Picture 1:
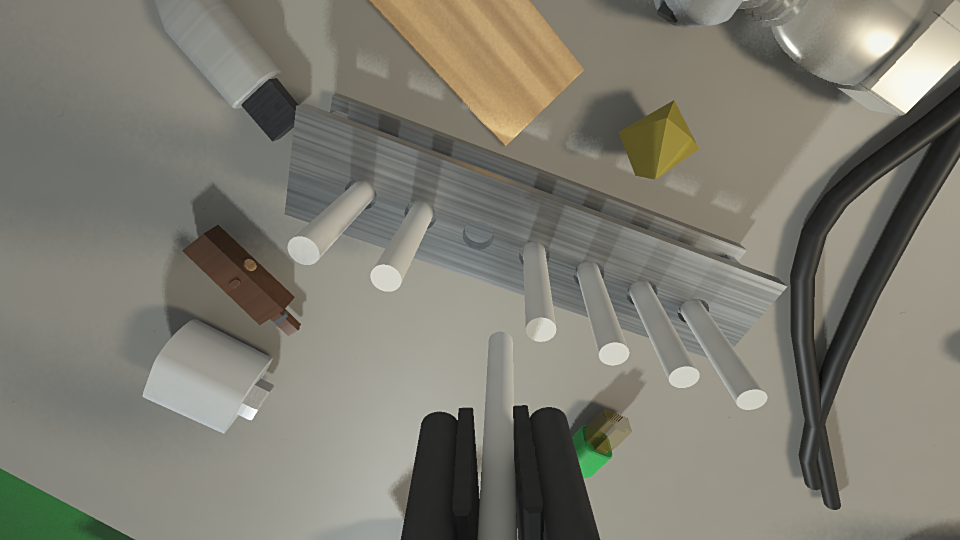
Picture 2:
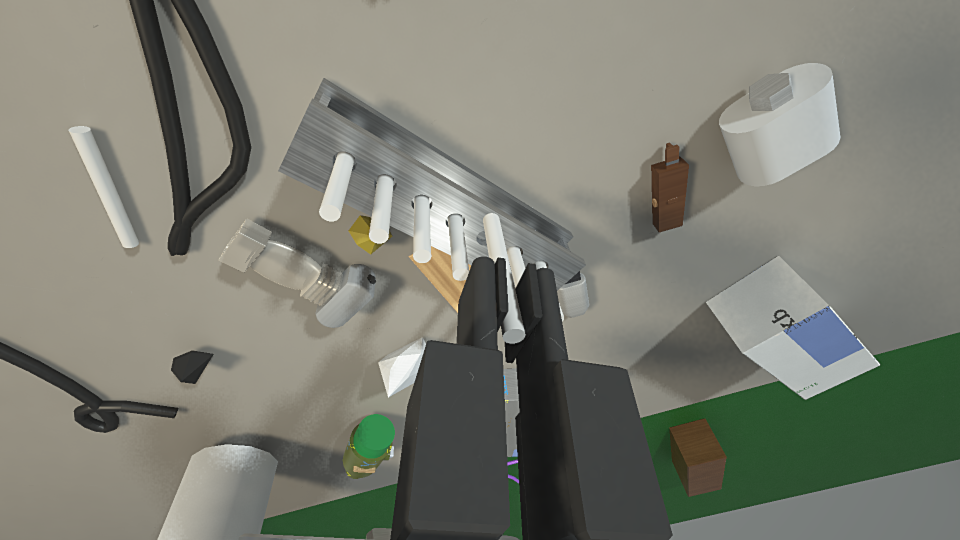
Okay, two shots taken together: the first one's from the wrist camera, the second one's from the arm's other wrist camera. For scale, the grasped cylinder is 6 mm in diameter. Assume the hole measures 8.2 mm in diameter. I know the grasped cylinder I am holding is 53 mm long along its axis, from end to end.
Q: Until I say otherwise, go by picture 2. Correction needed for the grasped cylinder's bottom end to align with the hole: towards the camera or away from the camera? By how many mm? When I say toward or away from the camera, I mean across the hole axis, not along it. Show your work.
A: Picture 2: tip at (491, 220), hole at (485, 238)
Picture 1: tip at (500, 341), hole at (478, 235)
Let g be the gap along the axis, d the offset away from picture 2's camera, and s the offset to the right in picture 2
s ≈ 3.5 mm
In picture 2 it looks -6.0 mm out along the axis: 0.62 g + 0.79 d - 0.01 s = -6.0
In picture 1 it looks 24.5 mm out along the axis: 0.42 g - 0.71 d + 0.56 s = 24.5
Solving: g = 17.6 mm, d = -21.3 mm
Answer: 21.3 mm away
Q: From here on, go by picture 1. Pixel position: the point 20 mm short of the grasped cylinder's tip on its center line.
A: (499, 404)
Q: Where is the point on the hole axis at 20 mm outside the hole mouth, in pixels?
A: (470, 273)
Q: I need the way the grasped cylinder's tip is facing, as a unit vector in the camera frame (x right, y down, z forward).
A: [0.06, -0.49, 0.87]
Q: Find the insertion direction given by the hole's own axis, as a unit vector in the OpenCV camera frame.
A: [0.08, -0.49, 0.87]
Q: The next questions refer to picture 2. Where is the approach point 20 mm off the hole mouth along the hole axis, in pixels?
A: (492, 269)
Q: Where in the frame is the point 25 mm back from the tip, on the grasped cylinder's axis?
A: (500, 265)
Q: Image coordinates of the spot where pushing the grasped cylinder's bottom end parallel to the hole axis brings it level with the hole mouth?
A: (485, 194)
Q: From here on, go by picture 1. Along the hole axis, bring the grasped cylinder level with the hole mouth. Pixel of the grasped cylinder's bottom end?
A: (502, 301)
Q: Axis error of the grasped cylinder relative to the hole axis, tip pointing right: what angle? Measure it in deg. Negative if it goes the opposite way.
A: -1
